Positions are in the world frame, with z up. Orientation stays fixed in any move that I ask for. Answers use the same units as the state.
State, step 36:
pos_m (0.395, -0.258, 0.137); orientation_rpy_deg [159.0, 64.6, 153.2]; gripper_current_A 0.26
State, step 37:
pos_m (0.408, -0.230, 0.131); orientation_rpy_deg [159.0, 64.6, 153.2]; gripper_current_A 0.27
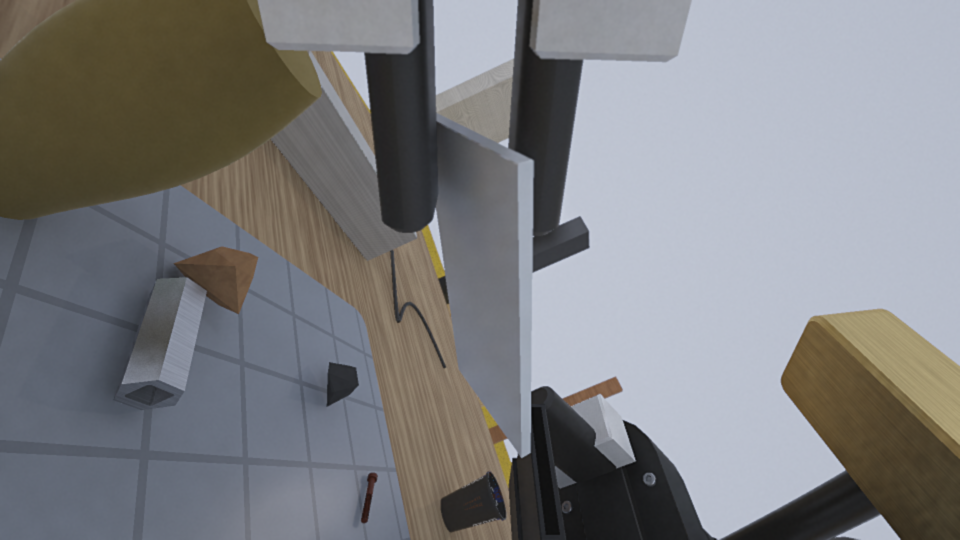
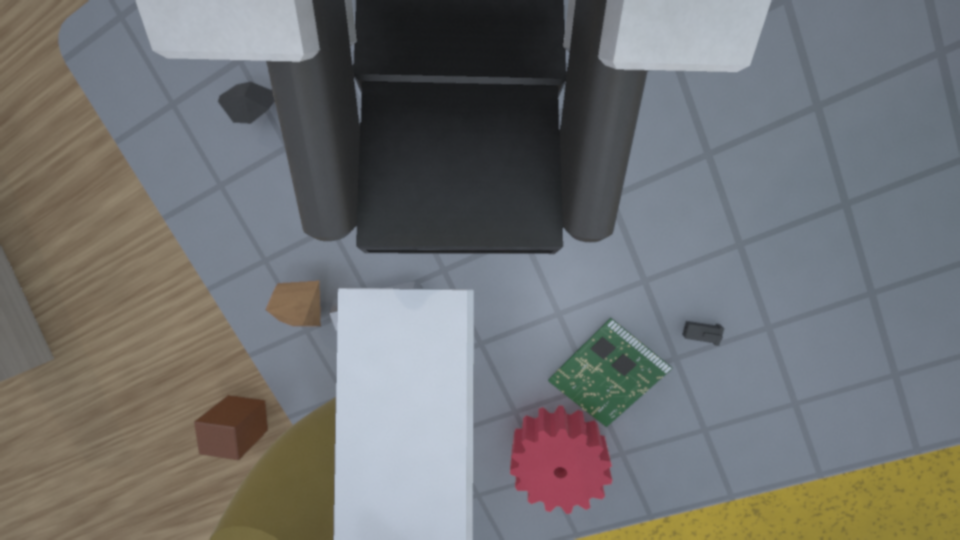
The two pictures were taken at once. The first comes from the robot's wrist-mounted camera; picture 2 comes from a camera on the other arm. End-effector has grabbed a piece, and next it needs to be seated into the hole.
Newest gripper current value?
0.27 A
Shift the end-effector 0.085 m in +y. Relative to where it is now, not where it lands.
(0.000, 0.085, 0.000)
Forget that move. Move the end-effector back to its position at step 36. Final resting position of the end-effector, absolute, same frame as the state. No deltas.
(0.395, -0.258, 0.137)
